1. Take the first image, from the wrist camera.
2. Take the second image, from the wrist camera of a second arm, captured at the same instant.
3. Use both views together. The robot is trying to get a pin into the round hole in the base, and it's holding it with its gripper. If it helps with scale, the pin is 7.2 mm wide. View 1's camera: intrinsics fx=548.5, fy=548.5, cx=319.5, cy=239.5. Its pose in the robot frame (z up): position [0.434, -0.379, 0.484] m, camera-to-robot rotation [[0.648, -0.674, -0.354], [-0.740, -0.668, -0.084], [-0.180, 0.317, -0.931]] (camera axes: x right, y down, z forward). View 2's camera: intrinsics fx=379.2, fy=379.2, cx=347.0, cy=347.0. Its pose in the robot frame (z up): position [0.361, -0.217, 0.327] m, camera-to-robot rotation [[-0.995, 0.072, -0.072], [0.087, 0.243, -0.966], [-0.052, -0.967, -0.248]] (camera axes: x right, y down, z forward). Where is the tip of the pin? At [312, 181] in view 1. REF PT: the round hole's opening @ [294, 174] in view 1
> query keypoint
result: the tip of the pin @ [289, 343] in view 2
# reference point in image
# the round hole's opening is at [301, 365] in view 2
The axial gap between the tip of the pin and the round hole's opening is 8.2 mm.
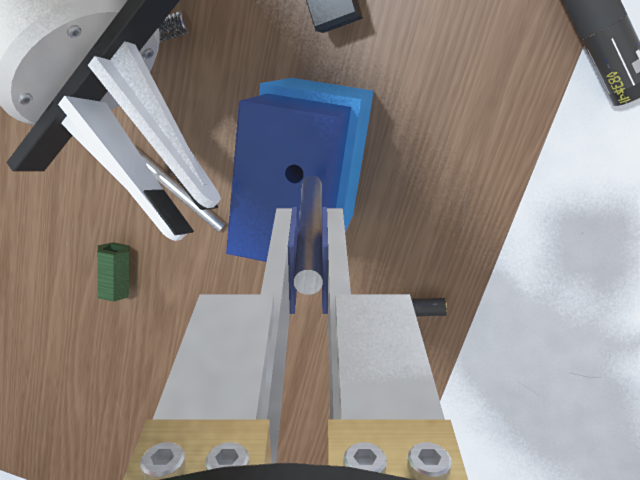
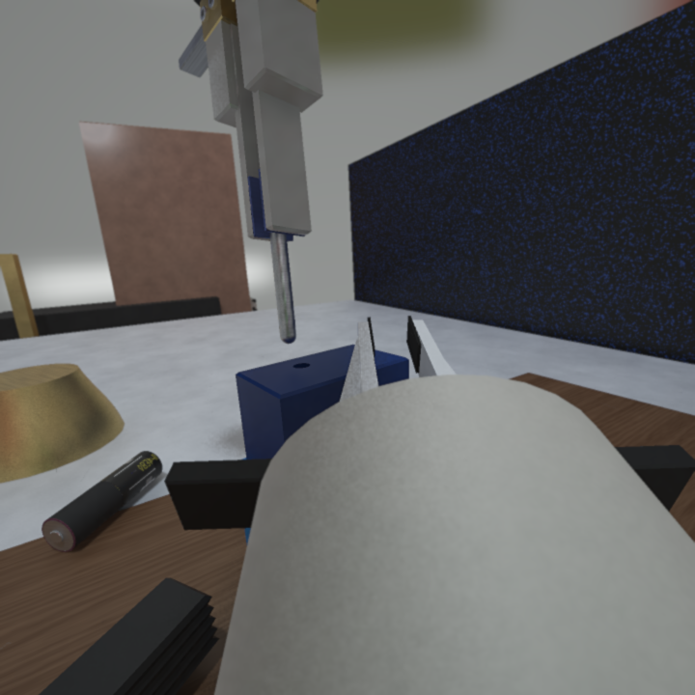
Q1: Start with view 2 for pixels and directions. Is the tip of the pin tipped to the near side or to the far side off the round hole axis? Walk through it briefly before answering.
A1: If it were straight, the pin would be seen about 77° from end-on
It's seen about 89° from end-on
Its rear end leans 89 - 77 = 12° to the far side, so its tip points to the near side
So: Near side
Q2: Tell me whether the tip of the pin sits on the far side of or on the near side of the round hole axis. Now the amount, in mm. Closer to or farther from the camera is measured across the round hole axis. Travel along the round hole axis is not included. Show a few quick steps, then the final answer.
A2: View 2: tip at [289, 343], round hole at [301, 365]
View 1: tip at [312, 181], round hole at [294, 174]
Let g be the gap along the axis, d the offset away from view 2's camera, and s the offset to the right in view 2
s ≈ -4.4 mm
In view 2 it looks 9.9 mm out along the axis: 0.96 g + 0.29 d = 9.9
In view 1 it looks 6.5 mm across the axis (down is positive): 0.99 d + 0.17 s = 6.5
Solving: g = 8.1 mm, d = 7.3 mm
So: 7.3 mm to the far side
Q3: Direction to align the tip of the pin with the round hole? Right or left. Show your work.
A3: Tip at [289, 343], round hole at [301, 365]
Gap along the axis ≈ 8.2 mm
Pushed straight in, it lands at [290, 361]
Its miss has a component of 10.4 px left
Scale that way ≈ 2.34 px/mm
Offset = 10.4 / 2.34 = 4.4 mm
So: Right
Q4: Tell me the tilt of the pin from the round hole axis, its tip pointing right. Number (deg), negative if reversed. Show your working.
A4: Tip at [289, 343]
30 mm back along its center line: [282, 274]
If it were straight, that would be at [282, 273]
The difference has a component of 0.8 px left
At about 2.39 px/mm, that's 0.8 / 2.39 = 0.3 mm
Its rear end leans asin(0.3 / 30) = 1° that way, so its tip points right
So: 1
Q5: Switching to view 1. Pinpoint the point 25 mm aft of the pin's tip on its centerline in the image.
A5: [311, 207]
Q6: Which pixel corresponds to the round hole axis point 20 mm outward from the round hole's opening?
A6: [281, 185]
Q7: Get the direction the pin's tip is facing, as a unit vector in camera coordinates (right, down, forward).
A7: [0.00, -0.43, 0.90]
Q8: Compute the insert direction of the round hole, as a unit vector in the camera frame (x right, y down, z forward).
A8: [0.18, -0.32, 0.93]
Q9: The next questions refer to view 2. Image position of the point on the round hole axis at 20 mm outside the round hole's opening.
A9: [297, 319]
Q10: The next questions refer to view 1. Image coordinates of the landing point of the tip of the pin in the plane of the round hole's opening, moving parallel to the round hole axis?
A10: [316, 177]
